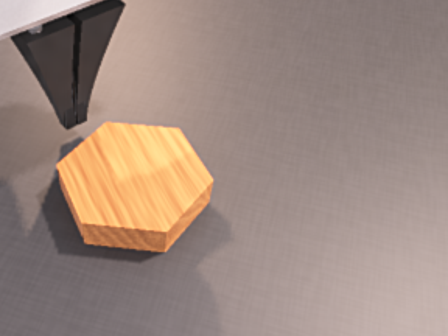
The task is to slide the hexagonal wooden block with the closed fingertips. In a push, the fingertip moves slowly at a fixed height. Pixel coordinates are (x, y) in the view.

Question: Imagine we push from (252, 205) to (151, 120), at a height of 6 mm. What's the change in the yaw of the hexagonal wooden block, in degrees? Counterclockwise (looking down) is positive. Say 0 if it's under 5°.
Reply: 14
